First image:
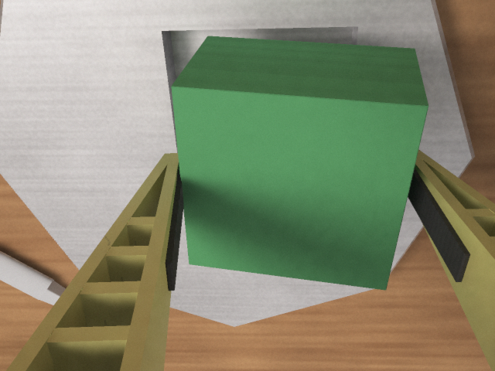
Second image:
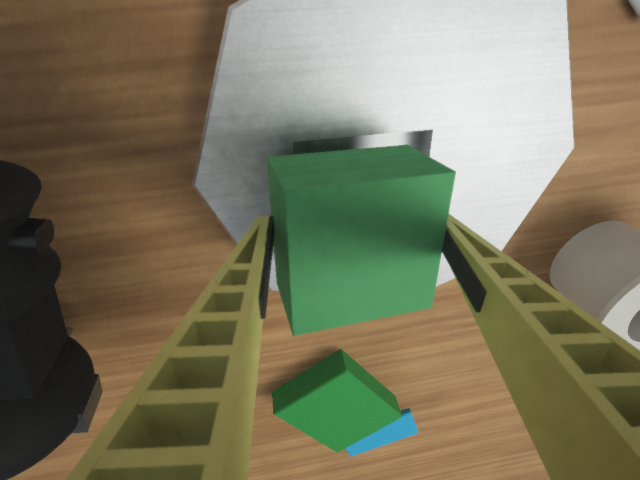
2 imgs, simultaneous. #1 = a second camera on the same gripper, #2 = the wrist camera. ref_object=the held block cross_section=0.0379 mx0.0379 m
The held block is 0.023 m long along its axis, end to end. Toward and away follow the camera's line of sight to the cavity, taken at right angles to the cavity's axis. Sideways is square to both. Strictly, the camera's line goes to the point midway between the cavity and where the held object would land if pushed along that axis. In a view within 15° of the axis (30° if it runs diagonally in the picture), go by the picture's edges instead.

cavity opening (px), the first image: x=260, y=118
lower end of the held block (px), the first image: x=302, y=131
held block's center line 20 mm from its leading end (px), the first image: x=291, y=188
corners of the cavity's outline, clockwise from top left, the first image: x=161, y=30, x=358, y=26, x=345, y=193, x=182, y=193
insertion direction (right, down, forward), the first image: [0.06, -0.54, 0.84]
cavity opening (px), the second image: x=362, y=200
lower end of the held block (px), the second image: x=338, y=216
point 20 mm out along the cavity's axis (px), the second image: x=382, y=234
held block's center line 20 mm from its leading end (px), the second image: x=365, y=252
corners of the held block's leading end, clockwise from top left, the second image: x=266, y=156, x=407, y=144, x=394, y=262, x=276, y=282
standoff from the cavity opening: 7.5 mm
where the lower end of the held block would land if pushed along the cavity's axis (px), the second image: x=333, y=204
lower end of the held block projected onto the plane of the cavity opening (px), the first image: x=301, y=116
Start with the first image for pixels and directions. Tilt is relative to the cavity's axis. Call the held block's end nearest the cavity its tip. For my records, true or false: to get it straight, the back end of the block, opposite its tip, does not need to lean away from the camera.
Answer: True
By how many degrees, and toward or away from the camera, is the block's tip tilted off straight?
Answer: 3.1 degrees, toward the camera.
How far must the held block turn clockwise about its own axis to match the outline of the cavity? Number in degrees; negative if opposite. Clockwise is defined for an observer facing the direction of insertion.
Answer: -2.5
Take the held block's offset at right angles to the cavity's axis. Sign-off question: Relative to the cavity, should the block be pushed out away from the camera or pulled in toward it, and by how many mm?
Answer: Out away from the camera, 0.7 mm
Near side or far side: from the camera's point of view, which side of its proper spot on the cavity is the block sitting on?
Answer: Near side
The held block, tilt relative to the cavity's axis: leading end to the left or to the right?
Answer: right
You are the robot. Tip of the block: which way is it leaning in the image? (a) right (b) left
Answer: a
